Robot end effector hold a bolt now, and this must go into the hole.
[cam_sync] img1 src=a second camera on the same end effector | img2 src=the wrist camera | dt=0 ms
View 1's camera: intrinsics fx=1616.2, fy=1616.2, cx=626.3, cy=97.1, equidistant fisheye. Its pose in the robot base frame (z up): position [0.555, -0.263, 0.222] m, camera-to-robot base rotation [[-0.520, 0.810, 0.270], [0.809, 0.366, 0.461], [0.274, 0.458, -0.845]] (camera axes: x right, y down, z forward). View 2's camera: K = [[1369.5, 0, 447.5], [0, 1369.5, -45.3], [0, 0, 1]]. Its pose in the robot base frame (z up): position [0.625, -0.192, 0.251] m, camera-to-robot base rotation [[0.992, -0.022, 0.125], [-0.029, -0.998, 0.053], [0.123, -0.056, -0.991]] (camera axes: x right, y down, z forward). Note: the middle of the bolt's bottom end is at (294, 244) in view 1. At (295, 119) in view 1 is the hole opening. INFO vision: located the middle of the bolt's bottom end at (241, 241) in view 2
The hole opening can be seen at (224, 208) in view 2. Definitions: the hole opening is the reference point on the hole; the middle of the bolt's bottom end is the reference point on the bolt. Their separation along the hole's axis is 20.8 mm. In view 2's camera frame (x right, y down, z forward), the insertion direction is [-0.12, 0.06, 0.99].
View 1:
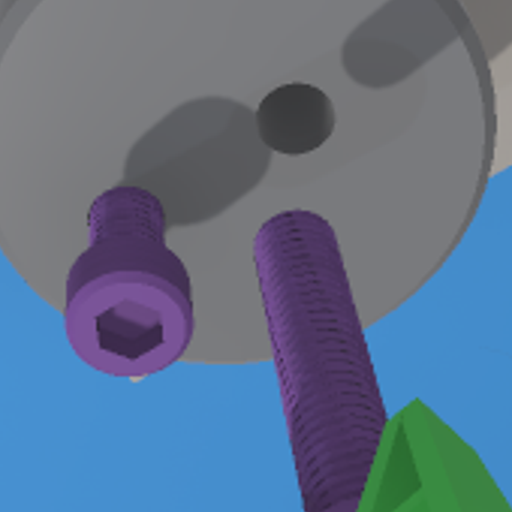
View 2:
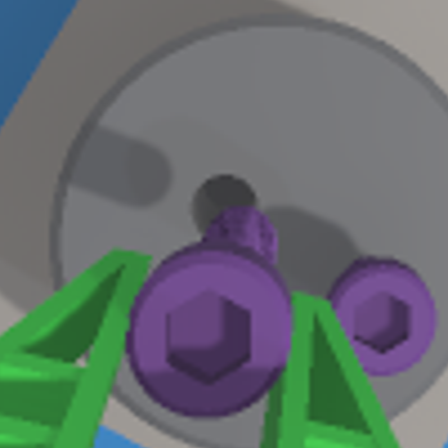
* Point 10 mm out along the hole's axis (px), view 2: (221, 218)
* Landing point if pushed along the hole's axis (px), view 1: (274, 136)
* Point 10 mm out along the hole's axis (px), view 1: (305, 167)
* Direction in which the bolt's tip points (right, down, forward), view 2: [-0.10, 0.06, 0.99]
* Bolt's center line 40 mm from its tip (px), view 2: (217, 311)
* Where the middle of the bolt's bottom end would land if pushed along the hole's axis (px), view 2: (245, 216)
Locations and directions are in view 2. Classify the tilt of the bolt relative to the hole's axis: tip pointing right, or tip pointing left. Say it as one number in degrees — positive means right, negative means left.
+1.3
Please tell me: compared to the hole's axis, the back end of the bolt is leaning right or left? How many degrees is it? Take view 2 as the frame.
Left, 1.3°
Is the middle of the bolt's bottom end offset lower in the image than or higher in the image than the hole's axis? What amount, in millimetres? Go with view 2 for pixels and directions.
Lower, 1 mm
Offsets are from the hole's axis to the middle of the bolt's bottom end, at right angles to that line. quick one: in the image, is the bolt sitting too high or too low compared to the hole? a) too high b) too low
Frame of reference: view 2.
b
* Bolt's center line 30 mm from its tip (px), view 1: (343, 447)
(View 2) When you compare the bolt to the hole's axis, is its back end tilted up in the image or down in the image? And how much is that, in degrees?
Up, 0.4°
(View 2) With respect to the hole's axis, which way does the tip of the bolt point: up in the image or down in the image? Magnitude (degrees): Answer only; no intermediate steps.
Down, 0.4°
